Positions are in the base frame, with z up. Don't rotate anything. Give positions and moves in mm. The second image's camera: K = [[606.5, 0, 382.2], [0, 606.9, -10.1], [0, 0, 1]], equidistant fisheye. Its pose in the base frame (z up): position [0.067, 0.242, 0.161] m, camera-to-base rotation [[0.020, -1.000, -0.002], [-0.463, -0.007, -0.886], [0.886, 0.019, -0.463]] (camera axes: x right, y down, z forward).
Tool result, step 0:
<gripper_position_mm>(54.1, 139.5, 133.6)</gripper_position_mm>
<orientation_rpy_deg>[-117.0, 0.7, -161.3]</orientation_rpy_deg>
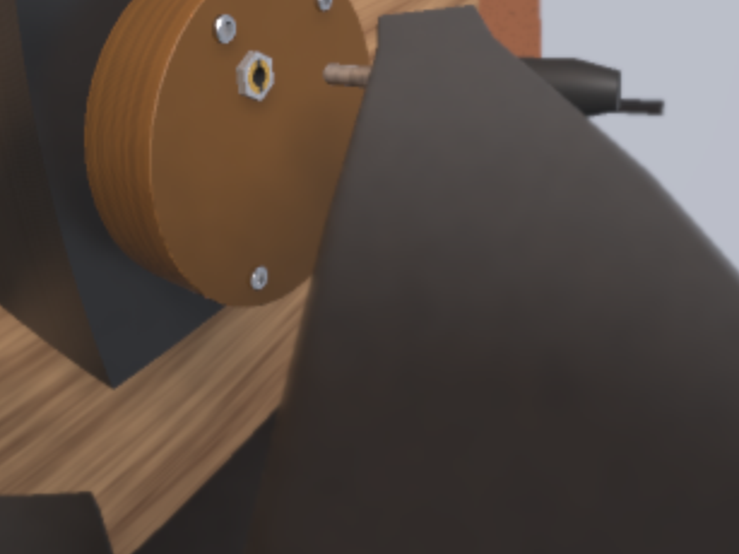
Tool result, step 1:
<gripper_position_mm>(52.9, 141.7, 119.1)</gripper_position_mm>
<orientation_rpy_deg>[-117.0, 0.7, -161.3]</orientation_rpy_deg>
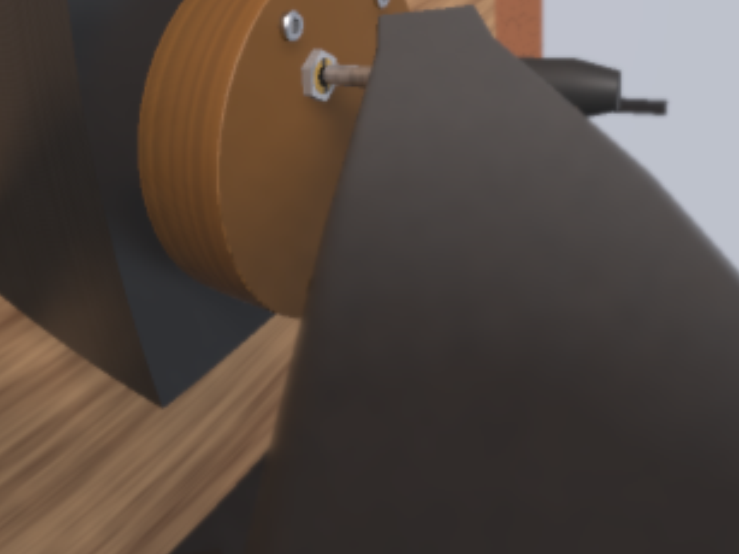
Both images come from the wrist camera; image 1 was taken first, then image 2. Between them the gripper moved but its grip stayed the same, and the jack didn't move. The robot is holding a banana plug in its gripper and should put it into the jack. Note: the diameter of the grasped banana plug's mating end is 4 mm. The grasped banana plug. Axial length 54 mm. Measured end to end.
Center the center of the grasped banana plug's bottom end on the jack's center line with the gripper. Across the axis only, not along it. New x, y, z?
(52.3, 140.7, 119.1)
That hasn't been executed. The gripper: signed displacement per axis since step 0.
(-1.2, 2.2, -14.5)
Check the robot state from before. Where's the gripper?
(52.9, 141.7, 119.1)
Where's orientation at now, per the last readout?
[-117.0, 0.7, -161.3]
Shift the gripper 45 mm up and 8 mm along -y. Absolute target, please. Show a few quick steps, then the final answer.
Now at (52.9, 141.7, 119.1)
Move by (0.0, -8.0, 45.0)
x: 52.9 + 0.0 = 52.9
y: 141.7 - 8.0 = 133.7
z: 119.1 + 45.0 = 164.1
So: (52.9, 133.7, 164.1)
